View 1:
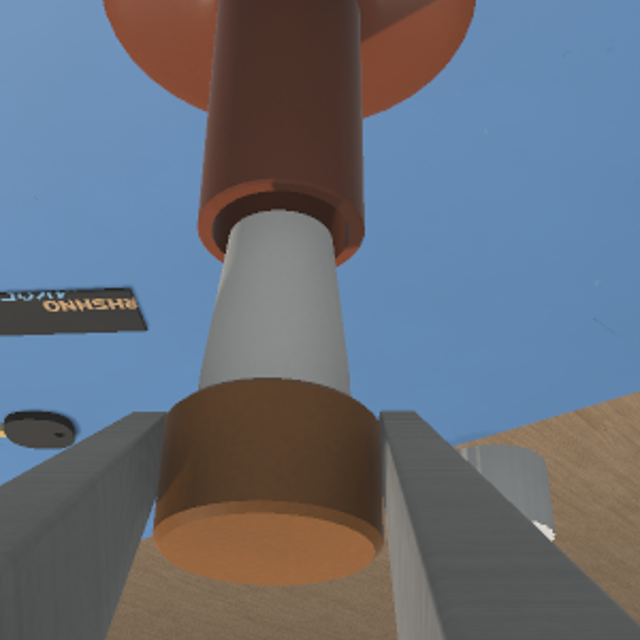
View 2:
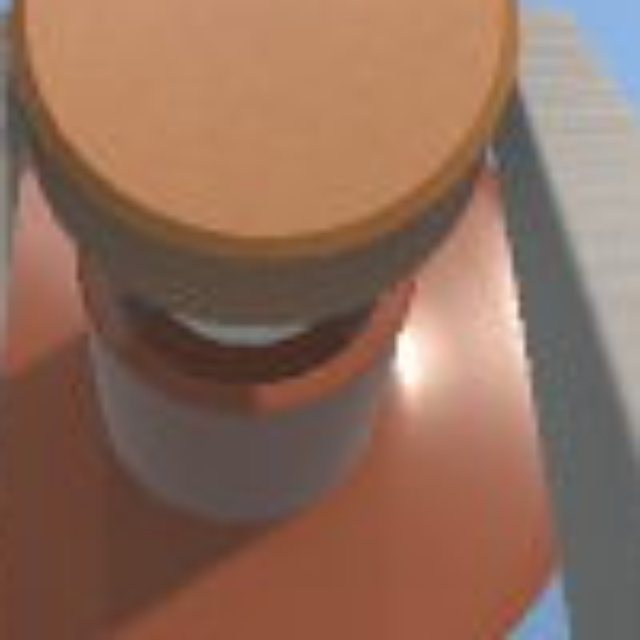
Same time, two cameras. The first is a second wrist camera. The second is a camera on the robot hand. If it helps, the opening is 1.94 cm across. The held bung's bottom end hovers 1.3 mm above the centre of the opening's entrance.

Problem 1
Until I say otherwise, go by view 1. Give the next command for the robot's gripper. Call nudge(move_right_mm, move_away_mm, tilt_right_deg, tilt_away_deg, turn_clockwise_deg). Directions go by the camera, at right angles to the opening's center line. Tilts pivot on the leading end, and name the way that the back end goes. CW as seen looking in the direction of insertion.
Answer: nudge(0.0, -0.1, 0, 0, 0)
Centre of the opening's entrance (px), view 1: [281, 234]
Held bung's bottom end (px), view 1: [280, 242]
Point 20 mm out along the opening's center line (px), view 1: [276, 358]
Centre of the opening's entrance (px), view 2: [247, 249]
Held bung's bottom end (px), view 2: [247, 242]
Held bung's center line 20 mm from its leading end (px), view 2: [254, 152]
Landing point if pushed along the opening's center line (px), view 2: [247, 247]
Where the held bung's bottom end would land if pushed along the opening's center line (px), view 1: [281, 234]
